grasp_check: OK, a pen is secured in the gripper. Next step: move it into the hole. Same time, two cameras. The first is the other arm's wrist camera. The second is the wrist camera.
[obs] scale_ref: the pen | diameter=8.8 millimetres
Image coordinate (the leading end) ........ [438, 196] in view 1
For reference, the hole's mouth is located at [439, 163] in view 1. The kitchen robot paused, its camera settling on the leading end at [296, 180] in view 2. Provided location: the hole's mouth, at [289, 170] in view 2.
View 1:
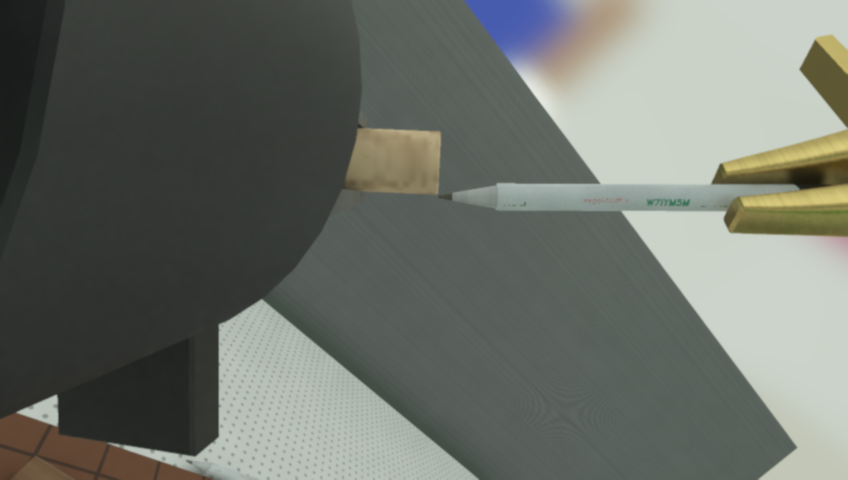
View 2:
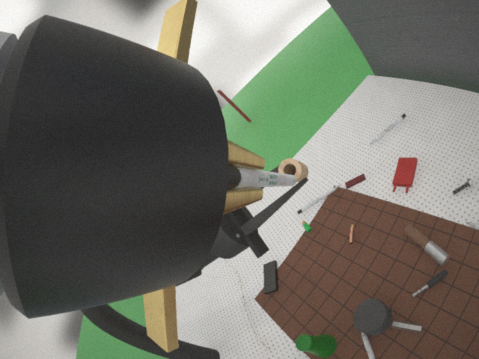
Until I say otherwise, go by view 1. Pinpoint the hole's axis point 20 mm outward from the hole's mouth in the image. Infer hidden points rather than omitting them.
[499, 166]

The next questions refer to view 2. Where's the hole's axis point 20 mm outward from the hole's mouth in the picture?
[284, 169]

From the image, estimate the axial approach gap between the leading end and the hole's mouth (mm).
0.2

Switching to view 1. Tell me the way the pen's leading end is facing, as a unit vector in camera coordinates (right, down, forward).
[-1.00, -0.01, 0.05]

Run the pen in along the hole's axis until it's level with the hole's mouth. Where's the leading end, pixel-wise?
[437, 196]

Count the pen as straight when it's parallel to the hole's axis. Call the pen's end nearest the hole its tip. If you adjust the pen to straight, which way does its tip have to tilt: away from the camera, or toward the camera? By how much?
Toward the camera, 2 degrees

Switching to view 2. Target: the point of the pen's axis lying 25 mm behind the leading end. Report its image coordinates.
[289, 180]

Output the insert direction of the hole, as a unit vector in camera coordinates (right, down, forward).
[0.41, 0.01, 0.91]

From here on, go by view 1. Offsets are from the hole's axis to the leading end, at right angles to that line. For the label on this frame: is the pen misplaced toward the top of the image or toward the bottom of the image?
Bottom

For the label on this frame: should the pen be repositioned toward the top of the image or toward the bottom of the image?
Top

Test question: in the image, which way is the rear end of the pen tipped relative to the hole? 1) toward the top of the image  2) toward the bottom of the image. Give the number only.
1

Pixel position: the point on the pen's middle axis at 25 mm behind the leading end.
[513, 197]

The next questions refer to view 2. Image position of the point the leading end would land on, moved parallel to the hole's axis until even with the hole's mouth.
[296, 180]

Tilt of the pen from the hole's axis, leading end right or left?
Right

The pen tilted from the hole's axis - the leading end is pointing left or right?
Right
